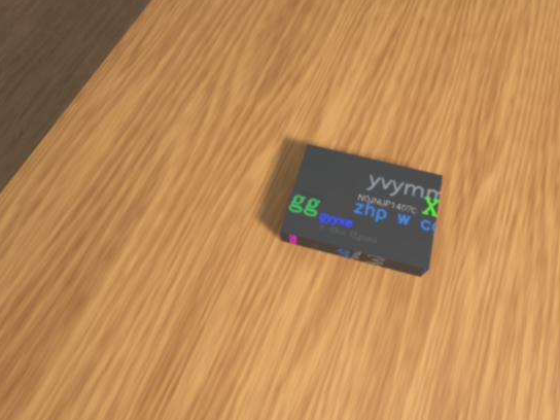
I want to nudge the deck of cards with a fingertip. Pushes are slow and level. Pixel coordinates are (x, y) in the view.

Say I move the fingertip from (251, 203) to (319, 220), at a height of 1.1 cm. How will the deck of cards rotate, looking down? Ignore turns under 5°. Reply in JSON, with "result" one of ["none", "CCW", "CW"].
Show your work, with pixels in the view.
In the view, it goes mostly right.
The center of mass is at (362, 208).
The push's line passes below the center of mass.
Pushing right, below the center of mass, turns it counterclockwise.
Answer: {"result": "CCW"}
